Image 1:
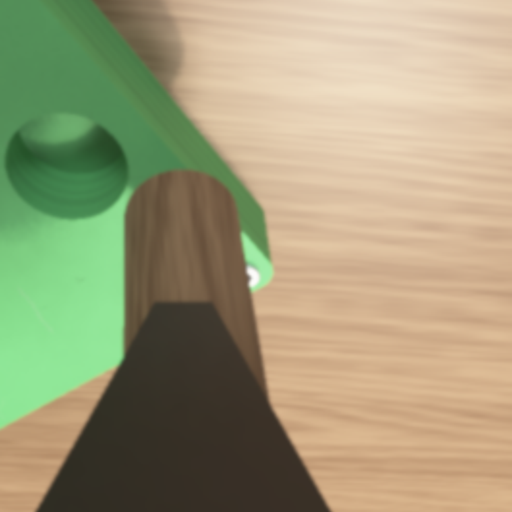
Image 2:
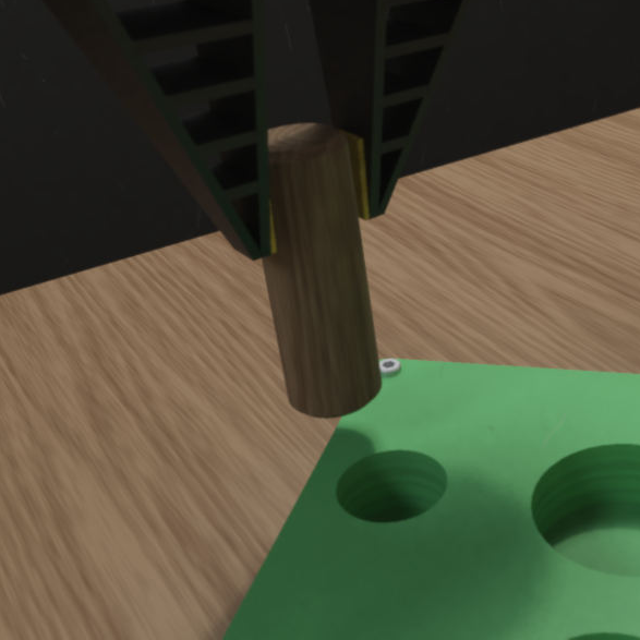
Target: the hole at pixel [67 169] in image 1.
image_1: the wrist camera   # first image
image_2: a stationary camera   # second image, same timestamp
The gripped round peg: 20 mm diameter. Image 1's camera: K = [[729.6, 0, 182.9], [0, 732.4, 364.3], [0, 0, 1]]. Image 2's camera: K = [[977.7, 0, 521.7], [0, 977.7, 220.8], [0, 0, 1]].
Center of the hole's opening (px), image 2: (392, 484)
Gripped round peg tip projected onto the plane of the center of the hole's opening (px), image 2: (341, 436)
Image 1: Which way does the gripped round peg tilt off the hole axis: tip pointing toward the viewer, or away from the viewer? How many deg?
Away, 1°
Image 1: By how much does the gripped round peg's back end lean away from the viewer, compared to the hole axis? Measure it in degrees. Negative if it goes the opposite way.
-1
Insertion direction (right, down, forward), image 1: [-0.01, -0.75, 0.66]
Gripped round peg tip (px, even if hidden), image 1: (180, 213)
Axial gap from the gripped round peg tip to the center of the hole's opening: 11 mm
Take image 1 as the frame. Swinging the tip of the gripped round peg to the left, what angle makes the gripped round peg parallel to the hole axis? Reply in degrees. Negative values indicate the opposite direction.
-2
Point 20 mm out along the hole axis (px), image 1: (56, 238)
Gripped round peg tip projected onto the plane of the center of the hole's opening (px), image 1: (179, 178)
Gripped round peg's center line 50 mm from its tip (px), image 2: (300, 179)
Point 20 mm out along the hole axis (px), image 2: (384, 402)
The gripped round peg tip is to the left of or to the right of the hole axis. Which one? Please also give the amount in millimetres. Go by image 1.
Right, 21 mm
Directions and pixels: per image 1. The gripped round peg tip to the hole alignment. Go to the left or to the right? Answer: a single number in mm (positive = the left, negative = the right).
21
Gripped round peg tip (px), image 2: (336, 395)
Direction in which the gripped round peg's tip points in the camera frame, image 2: [0.06, 0.92, 0.40]
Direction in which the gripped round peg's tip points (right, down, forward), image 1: [-0.05, -0.73, 0.68]
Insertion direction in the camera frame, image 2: [0.02, 0.91, 0.41]
